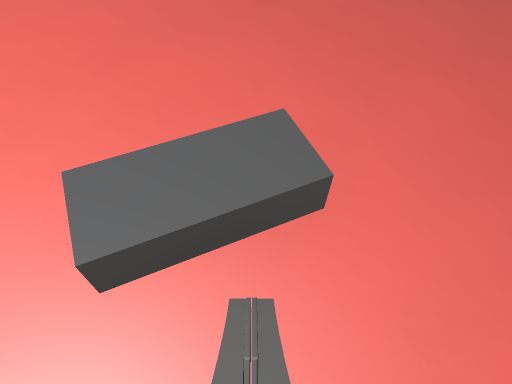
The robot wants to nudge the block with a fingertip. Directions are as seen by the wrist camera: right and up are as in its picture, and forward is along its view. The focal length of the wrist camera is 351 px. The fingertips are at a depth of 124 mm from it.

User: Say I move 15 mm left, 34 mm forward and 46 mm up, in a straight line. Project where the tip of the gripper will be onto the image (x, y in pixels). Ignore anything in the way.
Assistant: (218, 182)

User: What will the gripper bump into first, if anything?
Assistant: The block

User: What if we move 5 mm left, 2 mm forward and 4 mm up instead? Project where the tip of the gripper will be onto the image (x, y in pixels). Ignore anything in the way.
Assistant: (236, 295)
